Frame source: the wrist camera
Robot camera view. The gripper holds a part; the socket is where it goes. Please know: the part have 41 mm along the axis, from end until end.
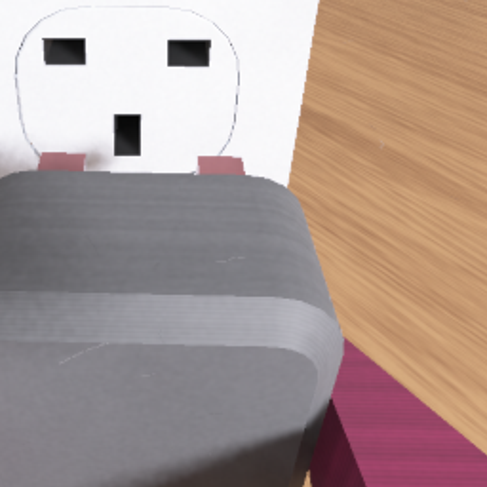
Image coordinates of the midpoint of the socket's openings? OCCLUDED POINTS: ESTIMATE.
(127, 100)

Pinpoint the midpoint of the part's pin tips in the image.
(140, 216)

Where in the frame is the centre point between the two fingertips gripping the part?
(137, 330)

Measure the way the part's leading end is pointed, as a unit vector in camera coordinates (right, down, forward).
[0.01, -0.58, 0.81]

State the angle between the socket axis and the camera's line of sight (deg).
28

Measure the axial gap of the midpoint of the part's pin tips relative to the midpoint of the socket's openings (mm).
29

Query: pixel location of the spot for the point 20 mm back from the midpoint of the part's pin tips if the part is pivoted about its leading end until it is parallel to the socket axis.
(138, 313)

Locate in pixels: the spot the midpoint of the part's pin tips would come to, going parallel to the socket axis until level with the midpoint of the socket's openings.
(142, 121)

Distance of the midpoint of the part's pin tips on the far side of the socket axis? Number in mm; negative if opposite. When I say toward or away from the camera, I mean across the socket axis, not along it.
+4

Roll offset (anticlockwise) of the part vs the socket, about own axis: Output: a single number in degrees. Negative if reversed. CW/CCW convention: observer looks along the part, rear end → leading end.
-1
